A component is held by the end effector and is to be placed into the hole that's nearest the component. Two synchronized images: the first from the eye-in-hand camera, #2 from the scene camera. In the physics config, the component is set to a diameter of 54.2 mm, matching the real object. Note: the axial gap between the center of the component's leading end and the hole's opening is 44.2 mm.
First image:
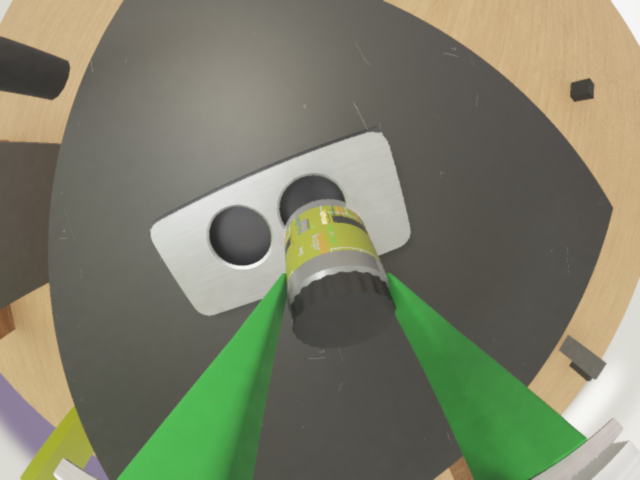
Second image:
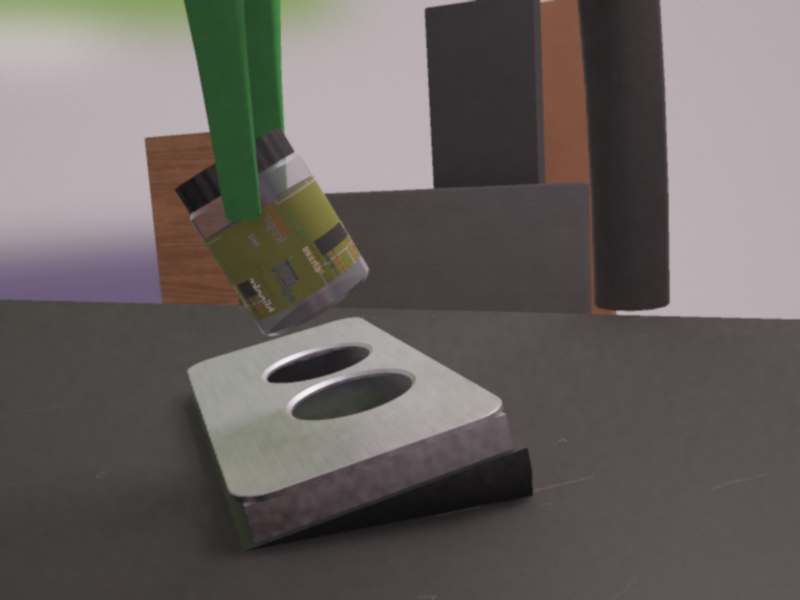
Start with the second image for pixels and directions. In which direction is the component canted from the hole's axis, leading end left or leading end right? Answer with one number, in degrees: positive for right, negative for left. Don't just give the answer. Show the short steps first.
Leading end at (317, 304)
30 mm back along its center line: (281, 245)
If it were straight, that would be at (300, 238)
The difference has a component of 20.4 px left
At about 2.33 px/mm, that's 20.4 / 2.33 = 8.8 mm
Its tail end leans asin(8.8 / 30) = 17° that way, so its leading end points right
Answer: 17
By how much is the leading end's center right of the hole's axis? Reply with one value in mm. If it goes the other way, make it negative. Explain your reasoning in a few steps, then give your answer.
Leading end at (317, 304), hole at (350, 392)
Gap along the axis ≈ 44.2 mm
Pushed straight in, it lands at (342, 397)
Its miss has a component of 9.5 px left
Scale that way ≈ 2.22 px/mm
Offset = 9.5 / 2.22 = 4.3 mm
Answer: -4.3
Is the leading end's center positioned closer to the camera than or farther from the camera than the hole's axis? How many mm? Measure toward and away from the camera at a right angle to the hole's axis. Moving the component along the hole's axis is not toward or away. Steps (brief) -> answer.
The second image: leading end at (317, 304), hole at (350, 392)
The first image: leading end at (324, 232), hole at (313, 209)
Let g be the gap along the axis, d the offset away from the second image's camera, and s the offset to the right in the second image
s ≈ -4.3 mm
In the second image it looks 41.2 mm out along the axis: 0.95 g + 0.3 d = 41.2
In the first image it looks 2.3 mm across the axis (right is positive): -0.99 d + 0.12 s = 2.3
Solving: g = 44.3 mm, d = -2.8 mm
Answer: closer, 2.8 mm
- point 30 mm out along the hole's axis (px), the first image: (316, 220)
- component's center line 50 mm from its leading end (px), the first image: (337, 288)
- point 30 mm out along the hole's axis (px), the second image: (334, 330)
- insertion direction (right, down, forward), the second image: [0.23, 0.95, 0.22]
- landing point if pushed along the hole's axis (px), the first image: (317, 213)
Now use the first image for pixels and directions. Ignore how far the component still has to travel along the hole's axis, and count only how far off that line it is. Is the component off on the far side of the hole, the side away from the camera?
Yes
